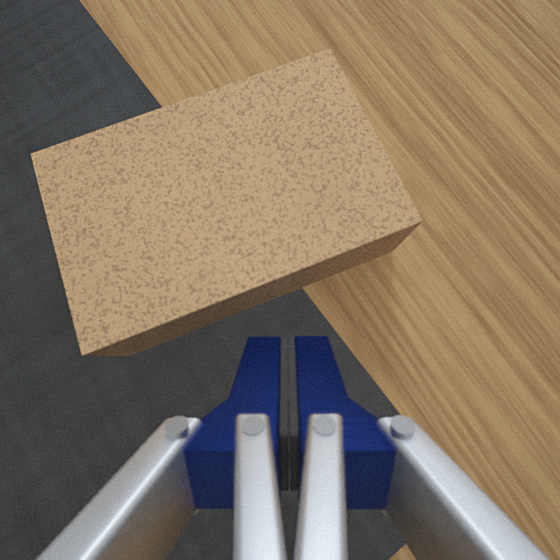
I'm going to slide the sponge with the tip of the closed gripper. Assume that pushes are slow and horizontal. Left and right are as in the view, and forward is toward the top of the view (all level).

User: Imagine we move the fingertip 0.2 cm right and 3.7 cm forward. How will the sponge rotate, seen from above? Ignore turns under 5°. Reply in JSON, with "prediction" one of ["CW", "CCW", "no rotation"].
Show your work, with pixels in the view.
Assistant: The push goes from (288, 361) to (293, 244).
In the view, it goes mostly up.
The center of mass is at (227, 206).
The push's line passes right of the center of mass.
Pushing up, right of the center of mass, turns it counterclockwise.
Answer: {"prediction": "CCW"}

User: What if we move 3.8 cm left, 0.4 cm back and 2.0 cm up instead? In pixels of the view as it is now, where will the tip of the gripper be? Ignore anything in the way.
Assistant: (133, 377)
